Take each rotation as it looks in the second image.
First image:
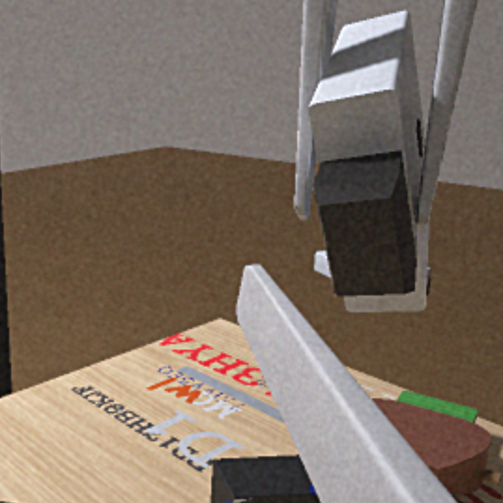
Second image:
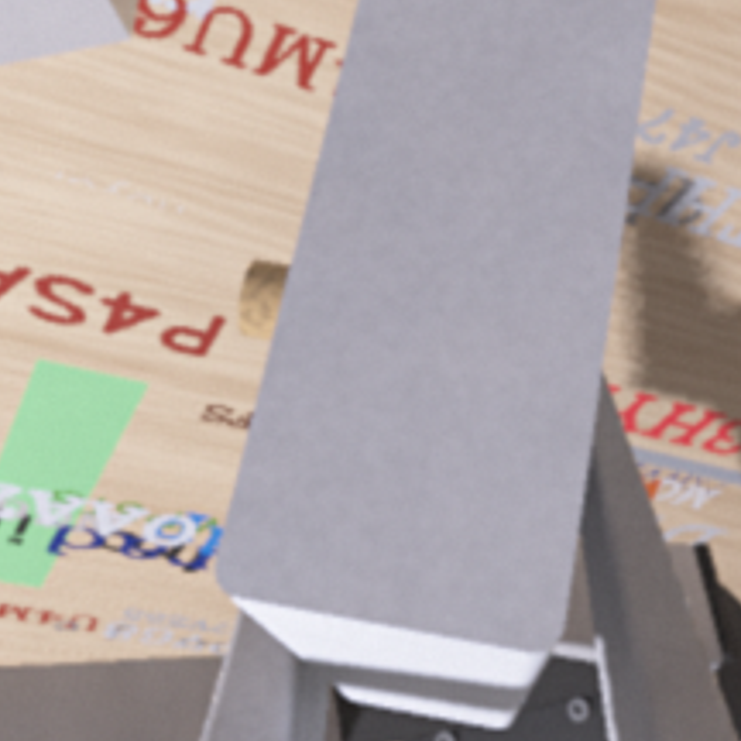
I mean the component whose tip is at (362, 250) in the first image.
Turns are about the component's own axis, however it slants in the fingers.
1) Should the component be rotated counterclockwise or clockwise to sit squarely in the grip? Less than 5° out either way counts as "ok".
Counterclockwise

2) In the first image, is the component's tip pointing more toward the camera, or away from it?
Toward
